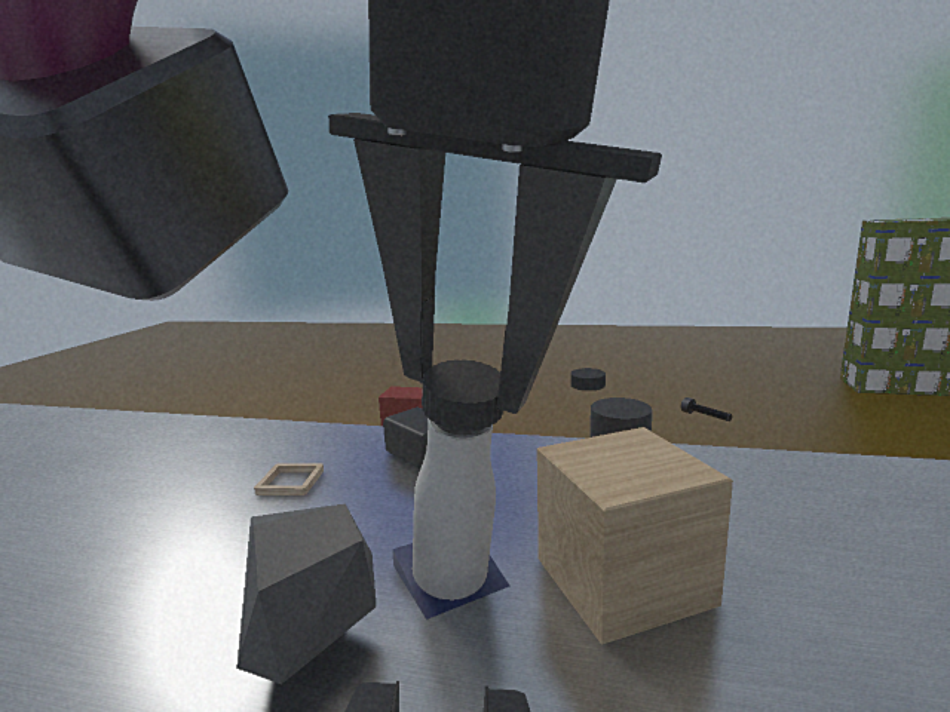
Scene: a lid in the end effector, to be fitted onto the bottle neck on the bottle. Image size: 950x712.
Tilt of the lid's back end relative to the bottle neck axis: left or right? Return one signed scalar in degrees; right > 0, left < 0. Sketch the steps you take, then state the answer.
Leading end at (463, 406)
10 mm back along its center line: (464, 383)
If it were straight, that would be at (464, 383)
The difference has a component of 0.0 px right
At about 2.79 px/mm, that's 0.0 / 2.79 = 0.0 mm
Its back end leans asin(0.0 / 10) = 0° that way
Answer: 0

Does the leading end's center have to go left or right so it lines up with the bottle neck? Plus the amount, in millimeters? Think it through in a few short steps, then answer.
Leading end at (463, 406), bottle neck at (460, 419)
Gap along the axis ≈ 5.0 mm
Pushed straight on, it lands at (462, 417)
Its miss has a component of 1.3 px right
Scale that way ≈ 2.7 px/mm
Offset = 1.3 / 2.7 = 0.5 mm
Answer: 0.5 mm left

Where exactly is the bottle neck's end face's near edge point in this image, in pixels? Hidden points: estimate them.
(459, 437)

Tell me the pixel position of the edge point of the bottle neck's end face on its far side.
(462, 402)

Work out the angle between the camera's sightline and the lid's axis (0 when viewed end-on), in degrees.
56

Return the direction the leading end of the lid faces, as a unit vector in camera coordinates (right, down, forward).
[-0.07, 0.88, 0.47]

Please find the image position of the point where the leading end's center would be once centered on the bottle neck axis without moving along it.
(461, 407)

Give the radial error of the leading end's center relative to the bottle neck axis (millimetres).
0.9
